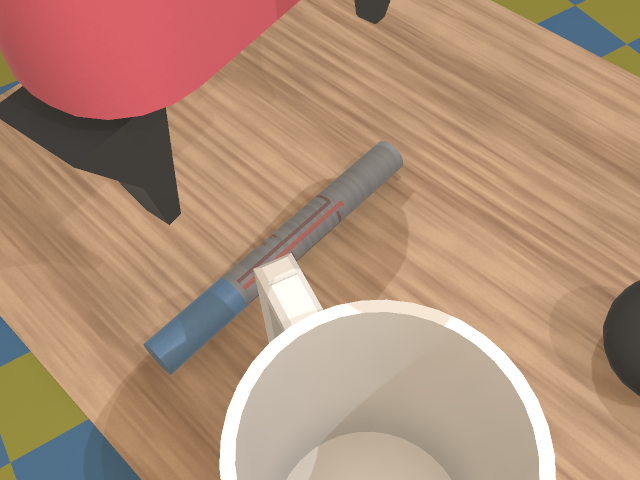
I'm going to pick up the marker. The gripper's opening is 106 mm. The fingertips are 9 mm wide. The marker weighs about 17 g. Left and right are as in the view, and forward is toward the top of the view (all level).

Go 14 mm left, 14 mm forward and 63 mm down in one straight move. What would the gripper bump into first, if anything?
Nothing
